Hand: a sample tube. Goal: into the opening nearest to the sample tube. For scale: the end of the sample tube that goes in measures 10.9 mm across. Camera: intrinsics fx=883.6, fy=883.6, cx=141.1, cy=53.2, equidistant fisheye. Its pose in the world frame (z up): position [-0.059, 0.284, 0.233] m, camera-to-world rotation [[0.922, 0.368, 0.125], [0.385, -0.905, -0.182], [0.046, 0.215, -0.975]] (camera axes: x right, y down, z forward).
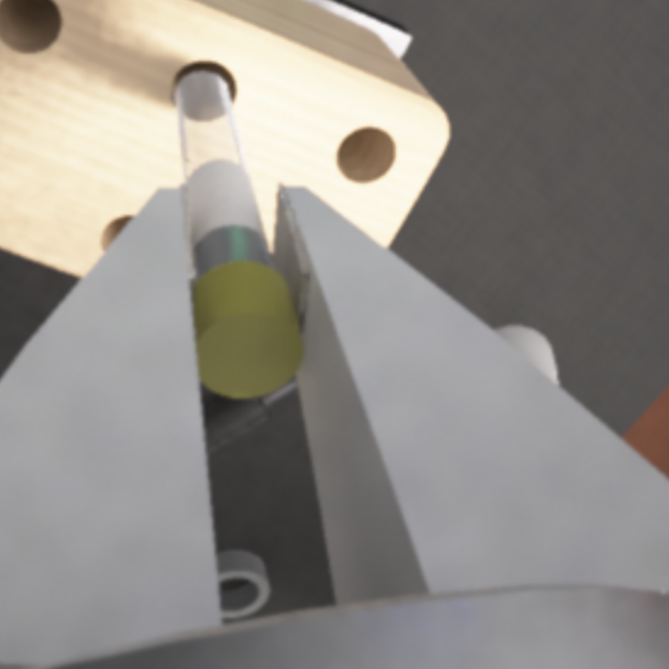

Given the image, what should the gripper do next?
It's lined up and straight, so slide it straight in.

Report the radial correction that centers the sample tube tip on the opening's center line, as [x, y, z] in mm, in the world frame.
[0.6, 0.3, 0.0]

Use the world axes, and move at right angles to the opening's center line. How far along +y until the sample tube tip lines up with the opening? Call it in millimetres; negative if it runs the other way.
0.3

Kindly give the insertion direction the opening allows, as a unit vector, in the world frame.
[0.00, 0.12, -0.99]

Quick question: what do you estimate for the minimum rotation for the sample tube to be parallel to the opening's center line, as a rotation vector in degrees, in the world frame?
[0, 0, 0]

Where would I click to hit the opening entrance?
(204, 91)

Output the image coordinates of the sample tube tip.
(201, 94)

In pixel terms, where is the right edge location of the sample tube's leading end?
(225, 90)

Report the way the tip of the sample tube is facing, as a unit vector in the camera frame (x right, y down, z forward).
[0.00, -0.32, 0.95]

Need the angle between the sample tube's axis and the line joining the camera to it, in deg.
22 deg

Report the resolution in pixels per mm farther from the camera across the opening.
4.6

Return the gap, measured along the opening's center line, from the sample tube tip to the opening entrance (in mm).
1.9 mm

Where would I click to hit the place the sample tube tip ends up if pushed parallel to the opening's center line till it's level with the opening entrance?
(200, 91)
